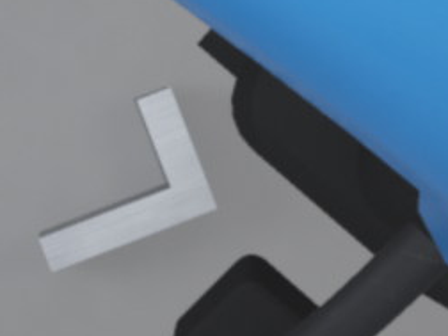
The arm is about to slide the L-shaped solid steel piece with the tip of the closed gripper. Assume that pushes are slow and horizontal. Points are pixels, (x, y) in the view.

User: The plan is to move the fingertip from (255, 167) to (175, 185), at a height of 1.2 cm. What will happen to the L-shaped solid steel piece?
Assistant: It slides along with almost no turn.
